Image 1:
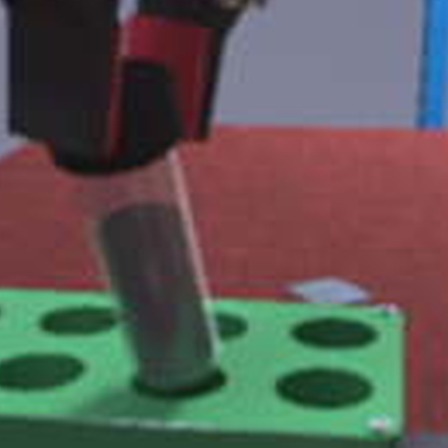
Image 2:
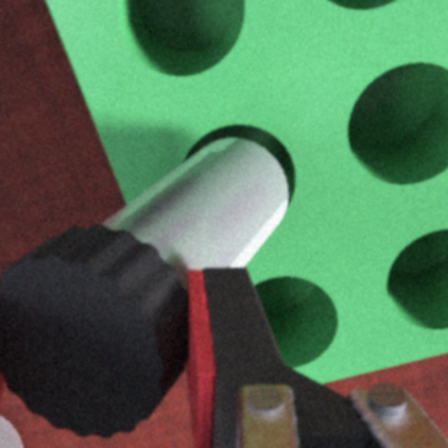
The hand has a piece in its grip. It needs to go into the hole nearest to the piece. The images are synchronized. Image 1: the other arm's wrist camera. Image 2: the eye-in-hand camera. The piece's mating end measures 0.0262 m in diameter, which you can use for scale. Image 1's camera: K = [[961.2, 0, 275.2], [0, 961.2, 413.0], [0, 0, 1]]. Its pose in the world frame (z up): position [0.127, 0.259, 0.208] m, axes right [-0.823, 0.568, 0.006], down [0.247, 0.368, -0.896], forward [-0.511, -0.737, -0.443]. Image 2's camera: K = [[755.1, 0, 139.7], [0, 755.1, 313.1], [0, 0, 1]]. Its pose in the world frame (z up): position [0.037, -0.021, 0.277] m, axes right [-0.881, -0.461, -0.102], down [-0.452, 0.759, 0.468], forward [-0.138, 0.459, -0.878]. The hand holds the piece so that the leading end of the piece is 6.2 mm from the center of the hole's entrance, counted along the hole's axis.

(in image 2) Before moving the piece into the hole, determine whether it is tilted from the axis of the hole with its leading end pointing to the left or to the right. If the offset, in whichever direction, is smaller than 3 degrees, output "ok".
right
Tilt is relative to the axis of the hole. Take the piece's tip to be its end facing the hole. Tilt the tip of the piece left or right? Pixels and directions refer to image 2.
Left
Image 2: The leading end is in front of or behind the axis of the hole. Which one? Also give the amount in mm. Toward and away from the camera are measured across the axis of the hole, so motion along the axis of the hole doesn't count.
0 mm
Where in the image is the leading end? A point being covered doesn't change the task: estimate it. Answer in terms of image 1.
(176, 360)
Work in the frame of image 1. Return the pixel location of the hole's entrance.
(177, 379)
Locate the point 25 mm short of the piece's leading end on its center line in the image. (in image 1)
(157, 291)
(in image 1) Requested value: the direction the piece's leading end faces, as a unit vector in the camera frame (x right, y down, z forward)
[0.14, 0.72, 0.68]
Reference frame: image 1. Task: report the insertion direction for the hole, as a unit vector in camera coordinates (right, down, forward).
[-0.01, 0.90, 0.44]
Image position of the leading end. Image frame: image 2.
(236, 189)
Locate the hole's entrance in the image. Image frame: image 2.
(237, 182)
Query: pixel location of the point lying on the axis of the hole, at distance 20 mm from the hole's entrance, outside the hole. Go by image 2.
(238, 209)
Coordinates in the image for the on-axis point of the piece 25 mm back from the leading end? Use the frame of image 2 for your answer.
(200, 224)
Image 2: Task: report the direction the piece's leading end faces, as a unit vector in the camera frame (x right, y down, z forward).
[0.42, -0.44, 0.80]
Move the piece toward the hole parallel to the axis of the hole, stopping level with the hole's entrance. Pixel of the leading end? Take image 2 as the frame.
(236, 181)
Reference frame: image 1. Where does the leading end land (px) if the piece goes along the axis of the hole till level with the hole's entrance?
(177, 379)
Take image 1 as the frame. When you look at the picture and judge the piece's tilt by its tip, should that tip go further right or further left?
The tip should go further left.
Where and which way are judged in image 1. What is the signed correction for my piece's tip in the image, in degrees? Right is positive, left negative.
-9.9°
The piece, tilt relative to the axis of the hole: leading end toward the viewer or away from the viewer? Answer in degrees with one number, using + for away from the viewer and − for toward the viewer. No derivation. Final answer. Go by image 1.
16.2
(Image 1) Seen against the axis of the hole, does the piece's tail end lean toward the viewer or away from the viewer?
toward
